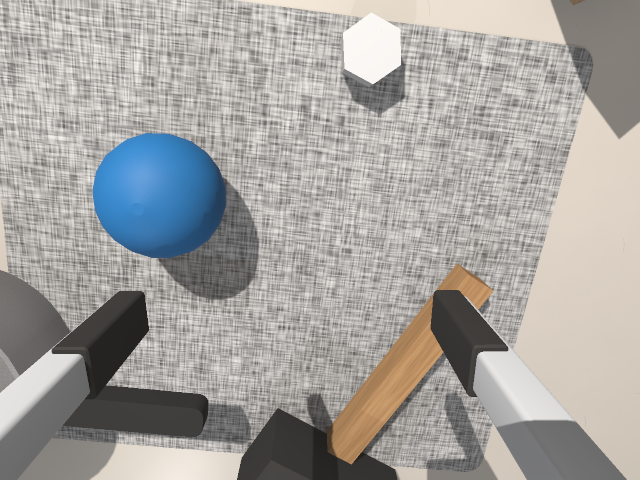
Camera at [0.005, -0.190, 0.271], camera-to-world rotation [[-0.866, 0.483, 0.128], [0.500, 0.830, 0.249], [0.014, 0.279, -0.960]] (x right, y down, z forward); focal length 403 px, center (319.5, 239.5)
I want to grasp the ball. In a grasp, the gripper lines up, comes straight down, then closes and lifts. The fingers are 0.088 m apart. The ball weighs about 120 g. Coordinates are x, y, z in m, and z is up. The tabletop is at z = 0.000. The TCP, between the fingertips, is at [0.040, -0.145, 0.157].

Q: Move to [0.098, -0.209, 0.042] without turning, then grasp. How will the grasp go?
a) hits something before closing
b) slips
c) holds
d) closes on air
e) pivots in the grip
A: c

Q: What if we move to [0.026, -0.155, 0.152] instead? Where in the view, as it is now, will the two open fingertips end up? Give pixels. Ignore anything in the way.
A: [171, 259] and [453, 259]

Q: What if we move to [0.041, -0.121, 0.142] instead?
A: [203, 347] and [446, 346]

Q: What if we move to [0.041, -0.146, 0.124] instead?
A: [176, 271] and [403, 271]

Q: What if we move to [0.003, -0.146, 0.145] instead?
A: [252, 241] and [521, 240]

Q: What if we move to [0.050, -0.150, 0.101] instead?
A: [172, 255] and [371, 254]

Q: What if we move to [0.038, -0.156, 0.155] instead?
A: [131, 277] and [417, 276]

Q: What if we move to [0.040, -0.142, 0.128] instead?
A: [182, 283] and [413, 282]
